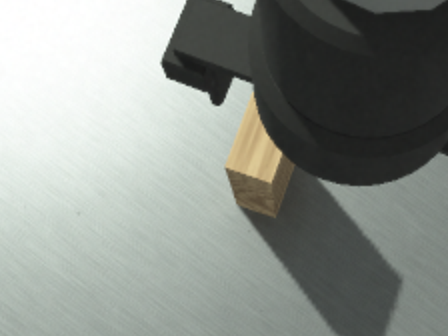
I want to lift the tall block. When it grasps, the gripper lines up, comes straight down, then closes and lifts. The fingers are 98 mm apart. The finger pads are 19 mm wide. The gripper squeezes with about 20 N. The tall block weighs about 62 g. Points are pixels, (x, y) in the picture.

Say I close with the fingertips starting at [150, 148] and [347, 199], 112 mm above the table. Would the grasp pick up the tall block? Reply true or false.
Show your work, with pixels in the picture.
Way in: clear.
Between the pads: nothing. They close 5 mm short of it.
Answer: false
